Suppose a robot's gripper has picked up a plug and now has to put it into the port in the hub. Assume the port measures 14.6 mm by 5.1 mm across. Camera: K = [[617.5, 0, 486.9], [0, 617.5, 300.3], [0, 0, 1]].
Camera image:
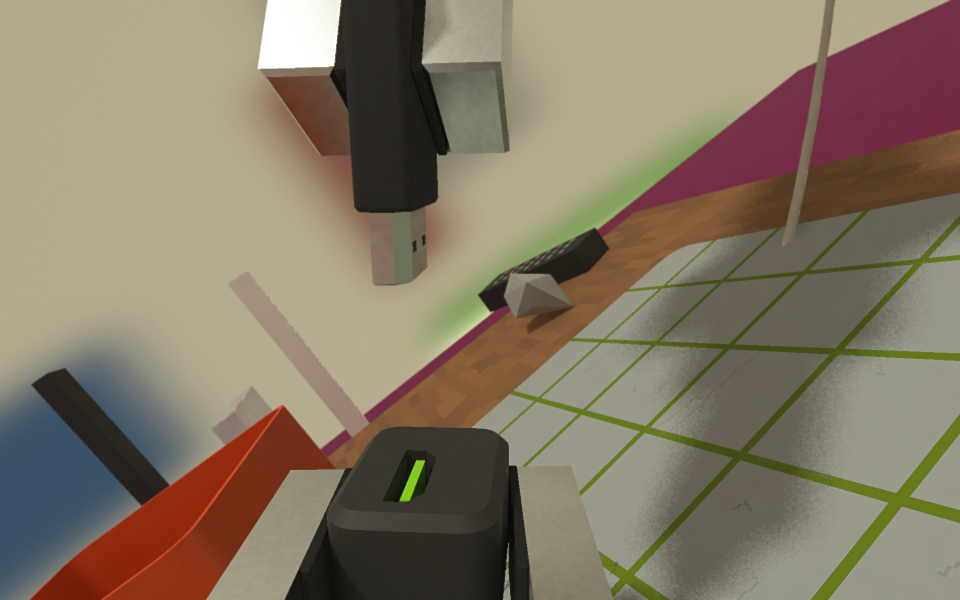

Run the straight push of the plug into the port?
Yes. It's lined up and straight, so guide it straight in.

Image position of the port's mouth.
(412, 474)

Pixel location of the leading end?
(403, 275)

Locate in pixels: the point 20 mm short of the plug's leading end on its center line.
(396, 117)

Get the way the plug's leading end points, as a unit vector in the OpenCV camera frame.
[0.01, 0.97, 0.22]

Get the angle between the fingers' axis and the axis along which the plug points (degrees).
28.2

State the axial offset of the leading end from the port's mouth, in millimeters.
28.7

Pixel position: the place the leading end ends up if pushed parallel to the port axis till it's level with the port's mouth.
(412, 474)

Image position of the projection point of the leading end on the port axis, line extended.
(403, 275)
